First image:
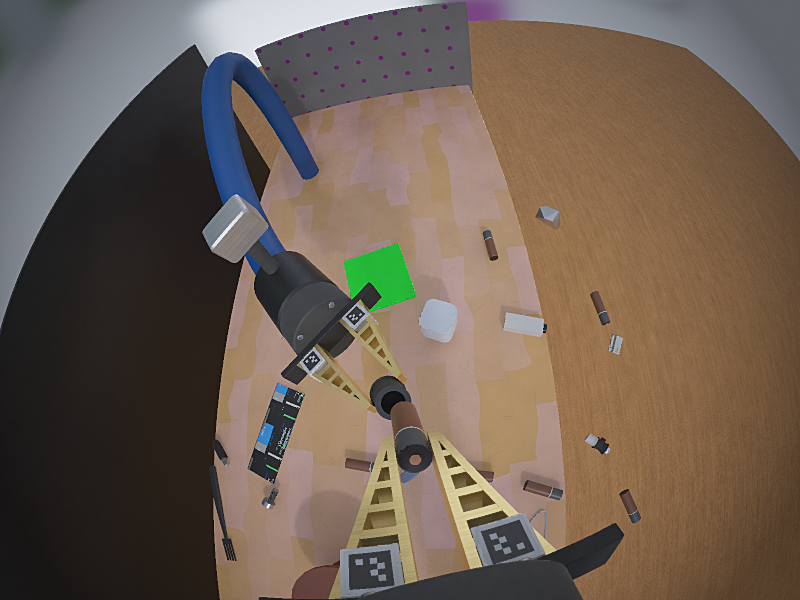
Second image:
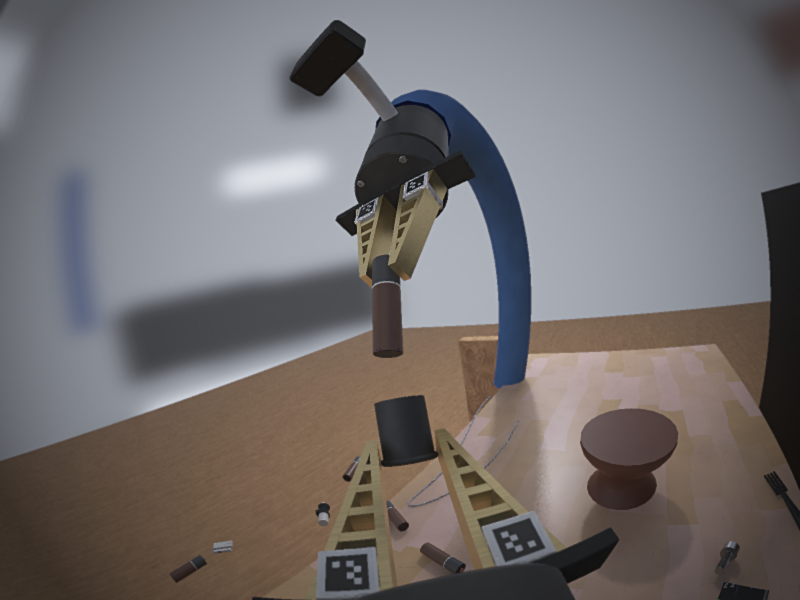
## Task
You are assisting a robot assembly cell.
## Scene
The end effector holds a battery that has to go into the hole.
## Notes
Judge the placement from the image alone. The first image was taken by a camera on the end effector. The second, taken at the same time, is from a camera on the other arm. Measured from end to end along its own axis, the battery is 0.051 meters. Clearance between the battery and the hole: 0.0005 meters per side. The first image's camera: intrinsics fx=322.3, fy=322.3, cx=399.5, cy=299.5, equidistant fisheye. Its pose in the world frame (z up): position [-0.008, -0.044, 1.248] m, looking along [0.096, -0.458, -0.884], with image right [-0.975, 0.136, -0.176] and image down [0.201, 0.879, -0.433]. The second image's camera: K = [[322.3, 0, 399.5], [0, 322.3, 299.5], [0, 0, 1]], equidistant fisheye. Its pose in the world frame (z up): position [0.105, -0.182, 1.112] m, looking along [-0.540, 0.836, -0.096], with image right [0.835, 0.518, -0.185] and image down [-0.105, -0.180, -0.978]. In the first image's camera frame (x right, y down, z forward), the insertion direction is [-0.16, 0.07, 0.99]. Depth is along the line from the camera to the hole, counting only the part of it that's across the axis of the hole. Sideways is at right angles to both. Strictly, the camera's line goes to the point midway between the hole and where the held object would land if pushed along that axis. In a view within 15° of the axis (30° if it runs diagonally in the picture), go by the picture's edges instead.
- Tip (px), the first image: [403, 413]
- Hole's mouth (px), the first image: [393, 403]
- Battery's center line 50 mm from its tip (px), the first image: [415, 458]
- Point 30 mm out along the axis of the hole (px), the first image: [401, 416]
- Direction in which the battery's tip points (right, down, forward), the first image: [-0.08, -0.04, 1.00]
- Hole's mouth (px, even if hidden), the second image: [399, 400]
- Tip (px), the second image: [388, 354]
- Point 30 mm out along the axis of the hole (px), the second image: [388, 336]
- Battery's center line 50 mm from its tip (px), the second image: [385, 261]
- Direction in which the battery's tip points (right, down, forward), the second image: [0.04, 0.90, -0.42]
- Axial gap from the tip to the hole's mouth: 22 mm
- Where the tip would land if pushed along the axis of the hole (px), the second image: [395, 401]
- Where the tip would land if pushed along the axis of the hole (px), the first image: [397, 403]
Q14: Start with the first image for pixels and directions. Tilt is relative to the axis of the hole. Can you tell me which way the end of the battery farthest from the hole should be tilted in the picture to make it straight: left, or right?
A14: Right
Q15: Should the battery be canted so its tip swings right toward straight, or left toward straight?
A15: Left
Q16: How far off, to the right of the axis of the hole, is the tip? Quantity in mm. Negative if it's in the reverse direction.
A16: 2
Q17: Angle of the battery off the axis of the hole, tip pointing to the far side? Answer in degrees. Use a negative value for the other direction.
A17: -3
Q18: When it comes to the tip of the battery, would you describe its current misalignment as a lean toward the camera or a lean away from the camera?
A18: Toward
